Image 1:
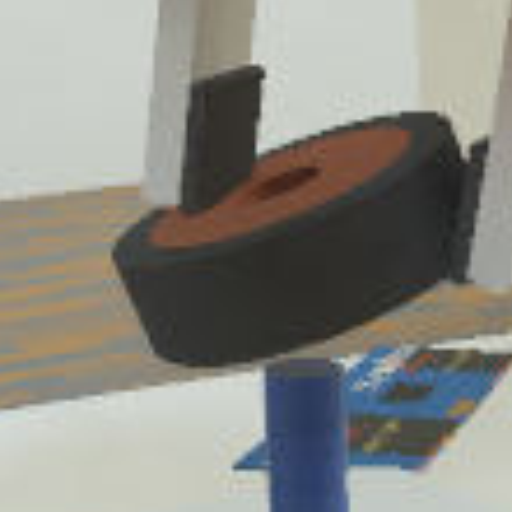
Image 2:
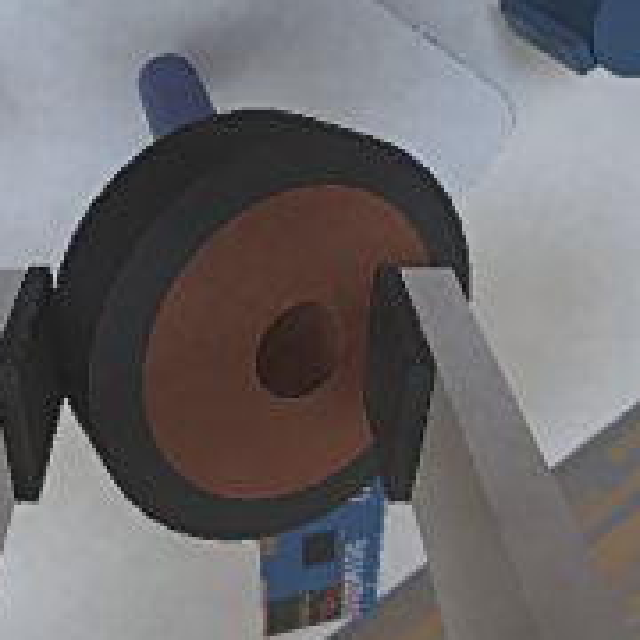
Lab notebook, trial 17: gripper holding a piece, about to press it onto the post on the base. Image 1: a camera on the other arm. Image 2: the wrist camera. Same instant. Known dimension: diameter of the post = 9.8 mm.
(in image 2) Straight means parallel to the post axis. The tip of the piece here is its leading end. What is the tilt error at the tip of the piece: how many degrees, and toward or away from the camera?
8° away from the camera

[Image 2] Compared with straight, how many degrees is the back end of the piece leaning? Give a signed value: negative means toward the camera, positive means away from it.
-8°

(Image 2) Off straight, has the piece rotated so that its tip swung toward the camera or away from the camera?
Away from the camera

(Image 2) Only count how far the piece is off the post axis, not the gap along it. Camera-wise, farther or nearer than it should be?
Farther

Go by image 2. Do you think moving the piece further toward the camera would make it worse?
No

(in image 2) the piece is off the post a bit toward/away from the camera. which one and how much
away, 7 mm

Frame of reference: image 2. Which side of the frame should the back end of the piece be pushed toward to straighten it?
Left

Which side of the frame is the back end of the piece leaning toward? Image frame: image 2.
Right
